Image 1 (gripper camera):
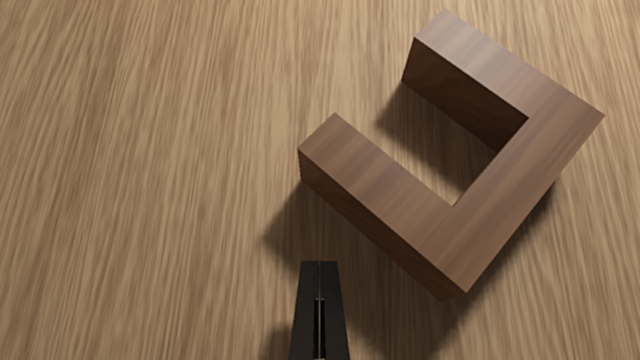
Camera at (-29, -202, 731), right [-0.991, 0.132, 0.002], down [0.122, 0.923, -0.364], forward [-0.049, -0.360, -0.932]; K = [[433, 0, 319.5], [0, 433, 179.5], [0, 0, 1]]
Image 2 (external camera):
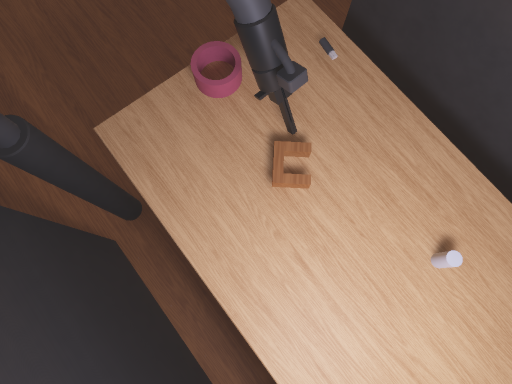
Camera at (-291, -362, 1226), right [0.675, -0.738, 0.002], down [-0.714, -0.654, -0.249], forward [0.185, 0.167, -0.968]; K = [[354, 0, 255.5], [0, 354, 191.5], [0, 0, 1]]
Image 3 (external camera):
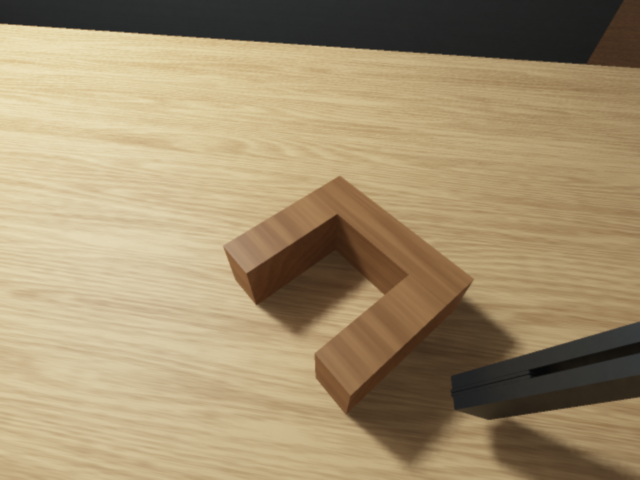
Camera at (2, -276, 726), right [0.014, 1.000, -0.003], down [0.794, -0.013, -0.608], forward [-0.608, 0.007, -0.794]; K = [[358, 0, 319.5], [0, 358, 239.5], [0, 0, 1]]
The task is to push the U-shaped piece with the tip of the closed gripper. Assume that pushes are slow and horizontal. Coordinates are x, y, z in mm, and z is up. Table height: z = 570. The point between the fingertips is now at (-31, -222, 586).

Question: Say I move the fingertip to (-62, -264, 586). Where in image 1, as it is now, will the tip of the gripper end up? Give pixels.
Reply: (387, 156)

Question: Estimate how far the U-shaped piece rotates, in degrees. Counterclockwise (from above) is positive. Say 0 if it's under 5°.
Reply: -19
